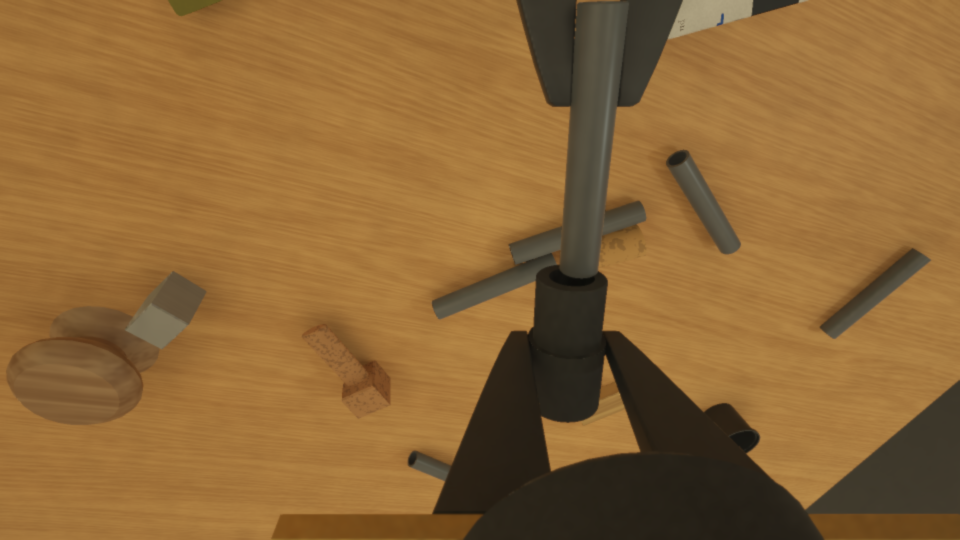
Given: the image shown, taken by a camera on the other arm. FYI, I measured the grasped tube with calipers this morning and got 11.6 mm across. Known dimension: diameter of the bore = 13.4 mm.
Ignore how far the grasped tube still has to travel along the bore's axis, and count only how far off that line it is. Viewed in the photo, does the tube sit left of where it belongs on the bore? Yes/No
No

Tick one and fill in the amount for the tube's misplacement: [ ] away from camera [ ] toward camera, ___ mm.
Away from camera, 5 mm

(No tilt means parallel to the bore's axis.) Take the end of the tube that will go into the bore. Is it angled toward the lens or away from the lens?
Away from the lens
